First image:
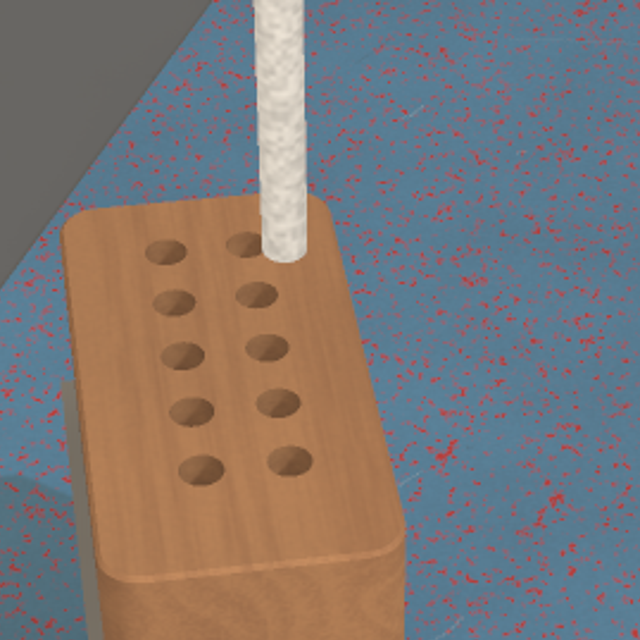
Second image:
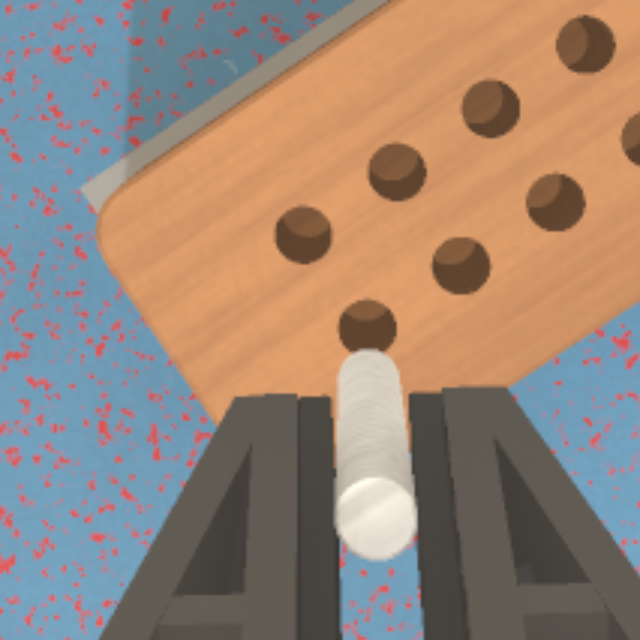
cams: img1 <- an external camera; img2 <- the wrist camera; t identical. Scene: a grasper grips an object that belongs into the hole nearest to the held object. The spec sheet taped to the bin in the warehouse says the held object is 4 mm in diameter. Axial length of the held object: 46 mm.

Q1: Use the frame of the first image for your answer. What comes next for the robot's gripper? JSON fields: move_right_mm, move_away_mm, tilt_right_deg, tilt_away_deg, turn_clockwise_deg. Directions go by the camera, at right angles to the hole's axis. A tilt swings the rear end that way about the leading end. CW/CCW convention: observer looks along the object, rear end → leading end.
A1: {"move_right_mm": -0.1, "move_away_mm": 0.1, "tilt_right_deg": 0, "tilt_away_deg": 0, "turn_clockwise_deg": 0}
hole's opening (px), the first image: [290, 461]
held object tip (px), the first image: [284, 250]
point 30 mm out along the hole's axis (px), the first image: [283, 206]
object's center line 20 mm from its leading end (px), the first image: [279, 56]
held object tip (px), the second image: [368, 379]
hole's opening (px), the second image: [367, 328]
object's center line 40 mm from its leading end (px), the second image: [375, 496]
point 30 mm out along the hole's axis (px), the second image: [370, 388]
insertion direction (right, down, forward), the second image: [0.10, 0.00, 1.00]
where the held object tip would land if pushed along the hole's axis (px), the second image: [366, 330]
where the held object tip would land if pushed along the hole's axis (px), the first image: [290, 462]
